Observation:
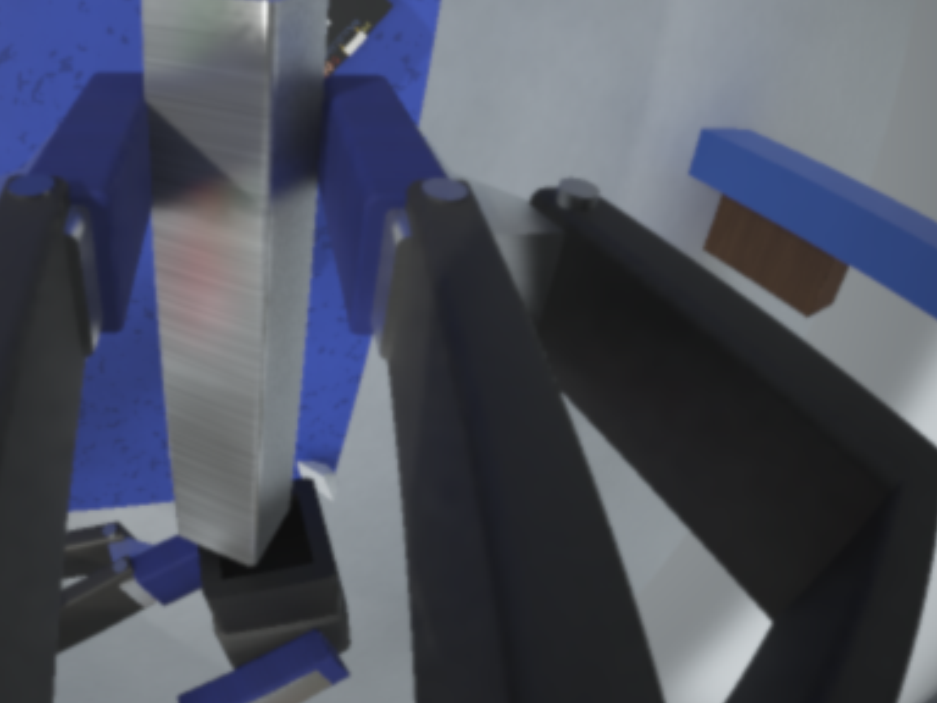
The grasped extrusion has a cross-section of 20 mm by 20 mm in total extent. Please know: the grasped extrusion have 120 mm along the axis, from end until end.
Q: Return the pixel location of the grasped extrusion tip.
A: (234, 519)

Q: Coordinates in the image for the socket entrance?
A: (261, 535)

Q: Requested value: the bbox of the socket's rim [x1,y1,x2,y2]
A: [213, 493, 314, 579]

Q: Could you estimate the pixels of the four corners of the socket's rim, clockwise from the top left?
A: (213, 508), (297, 493), (314, 562), (221, 579)

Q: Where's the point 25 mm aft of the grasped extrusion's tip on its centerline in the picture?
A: (234, 455)

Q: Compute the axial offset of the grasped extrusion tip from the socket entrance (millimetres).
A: 4.8

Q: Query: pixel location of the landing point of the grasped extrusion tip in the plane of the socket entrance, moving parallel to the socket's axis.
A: (237, 530)

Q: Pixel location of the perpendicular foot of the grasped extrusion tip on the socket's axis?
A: (258, 525)

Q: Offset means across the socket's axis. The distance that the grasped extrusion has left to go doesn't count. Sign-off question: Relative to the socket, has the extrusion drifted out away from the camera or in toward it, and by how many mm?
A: Out away from the camera, 3.4 mm

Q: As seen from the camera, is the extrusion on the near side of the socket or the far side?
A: far

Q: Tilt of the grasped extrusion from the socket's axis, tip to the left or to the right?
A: Left

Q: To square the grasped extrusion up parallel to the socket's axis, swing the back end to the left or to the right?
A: Left

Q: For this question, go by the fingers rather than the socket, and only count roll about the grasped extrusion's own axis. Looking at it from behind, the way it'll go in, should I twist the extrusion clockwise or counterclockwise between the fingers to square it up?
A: counterclockwise

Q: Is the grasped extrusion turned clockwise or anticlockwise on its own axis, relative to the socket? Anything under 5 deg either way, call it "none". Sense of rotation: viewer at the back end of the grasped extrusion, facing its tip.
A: Clockwise

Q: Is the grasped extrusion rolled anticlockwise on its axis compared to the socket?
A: No

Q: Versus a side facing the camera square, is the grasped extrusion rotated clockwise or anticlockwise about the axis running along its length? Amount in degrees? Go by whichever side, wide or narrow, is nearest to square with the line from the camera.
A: 27.0 deg clockwise
